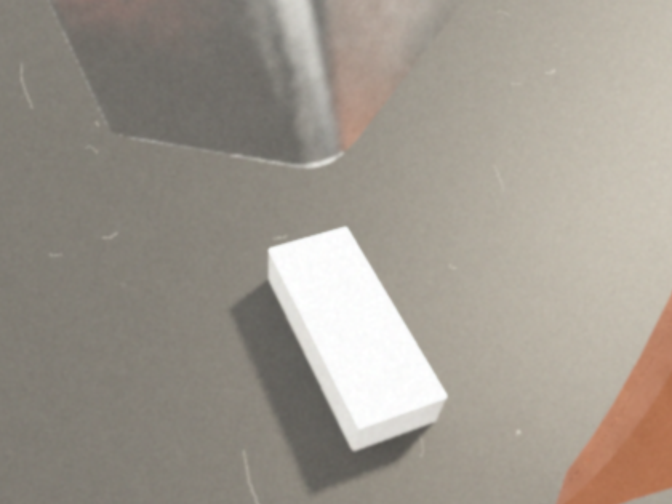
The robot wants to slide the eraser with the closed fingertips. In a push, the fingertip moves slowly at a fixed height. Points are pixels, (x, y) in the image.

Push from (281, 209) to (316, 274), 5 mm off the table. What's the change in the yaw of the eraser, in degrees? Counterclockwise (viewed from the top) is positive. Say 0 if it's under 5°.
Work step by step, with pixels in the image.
In the image, it goes mostly down.
The center of mass is at (349, 332).
The push's line passes through the center of mass.
Pushing down, through the center of mass, slides it with almost no turn.
Answer: 0
